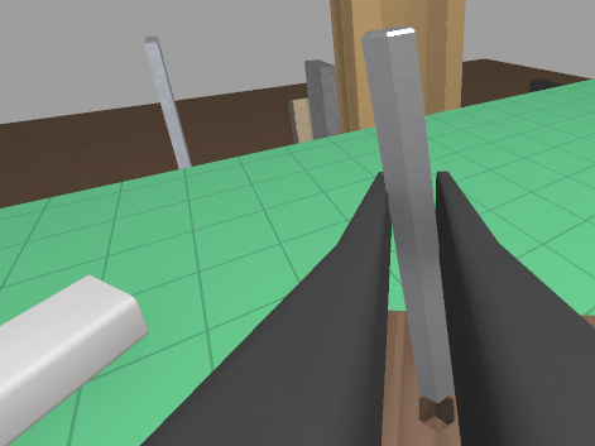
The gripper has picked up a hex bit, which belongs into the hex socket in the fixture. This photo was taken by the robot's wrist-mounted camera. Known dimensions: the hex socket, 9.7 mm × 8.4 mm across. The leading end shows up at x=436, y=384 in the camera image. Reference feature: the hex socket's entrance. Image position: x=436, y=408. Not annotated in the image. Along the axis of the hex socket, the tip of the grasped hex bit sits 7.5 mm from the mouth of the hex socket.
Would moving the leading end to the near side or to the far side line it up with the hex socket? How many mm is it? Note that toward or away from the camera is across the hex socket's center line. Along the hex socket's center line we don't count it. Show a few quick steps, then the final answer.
Leading end at x=436, y=384, hex socket at x=436, y=408
Gap along the axis ≈ 7.5 mm
Pushed straight in, it lands at x=436, y=404
Its miss has a component of 4.4 px to the far side
Scale that way ≈ 4.28 px/mm
Offset = 4.4 / 4.28 = 1.0 mm
So: near side, 1.0 mm
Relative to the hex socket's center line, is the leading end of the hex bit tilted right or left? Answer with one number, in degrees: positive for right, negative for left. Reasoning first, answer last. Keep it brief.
Leading end at x=436, y=384
50 mm back along its center line: x=412, y=209
If it were straight, that would be at x=442, y=207
The difference has a component of 29.6 px left
At about 5.3 px/mm, that's 29.6 / 5.3 = 5.6 mm
Its tail end leans asin(5.6 / 50) = 6° that way, so its leading end points right
So: 6
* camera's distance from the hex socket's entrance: 11.0 cm
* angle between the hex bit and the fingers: 90°
